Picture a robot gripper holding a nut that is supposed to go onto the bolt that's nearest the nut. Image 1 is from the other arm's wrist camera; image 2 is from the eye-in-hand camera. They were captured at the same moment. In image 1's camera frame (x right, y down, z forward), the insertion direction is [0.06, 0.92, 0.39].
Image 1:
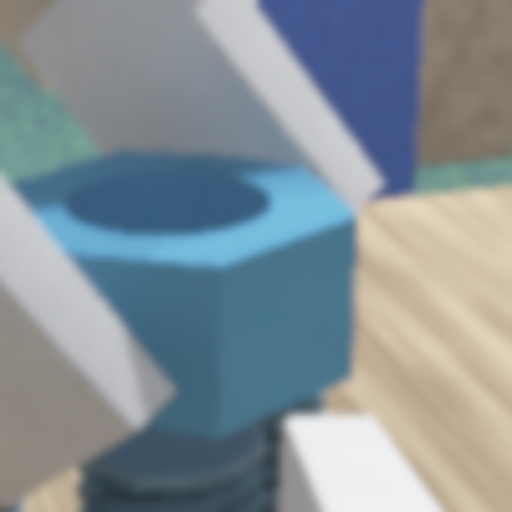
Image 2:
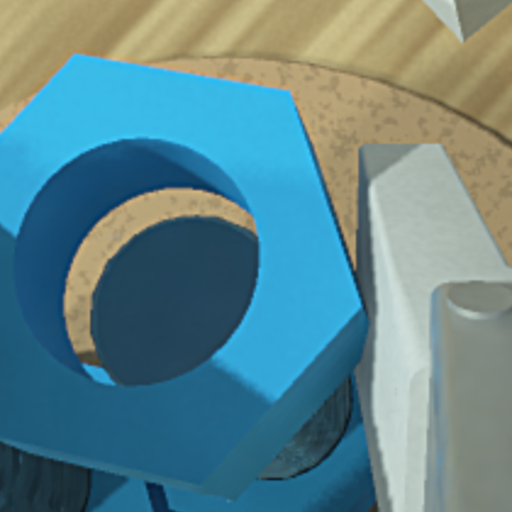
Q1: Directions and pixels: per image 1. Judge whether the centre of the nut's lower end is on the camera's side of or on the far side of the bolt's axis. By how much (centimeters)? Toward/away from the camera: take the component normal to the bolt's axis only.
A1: 0.00 cm
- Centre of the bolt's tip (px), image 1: (169, 433)
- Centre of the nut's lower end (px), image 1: (167, 361)
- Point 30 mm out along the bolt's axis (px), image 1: (166, 153)
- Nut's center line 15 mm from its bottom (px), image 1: (166, 221)
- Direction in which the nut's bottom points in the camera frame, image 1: [0.06, 0.92, 0.38]
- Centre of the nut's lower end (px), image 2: (174, 298)
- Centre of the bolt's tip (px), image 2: (190, 314)
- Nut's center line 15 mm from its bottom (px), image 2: (139, 264)
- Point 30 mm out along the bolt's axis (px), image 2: (123, 245)
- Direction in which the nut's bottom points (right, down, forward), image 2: [0.21, 0.30, 0.93]
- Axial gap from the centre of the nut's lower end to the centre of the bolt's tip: 0.80 cm
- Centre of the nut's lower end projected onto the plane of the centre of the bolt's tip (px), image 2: (190, 314)
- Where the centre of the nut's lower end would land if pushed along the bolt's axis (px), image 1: (168, 433)
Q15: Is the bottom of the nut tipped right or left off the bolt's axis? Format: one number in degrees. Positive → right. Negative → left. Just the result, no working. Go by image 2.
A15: 0.4
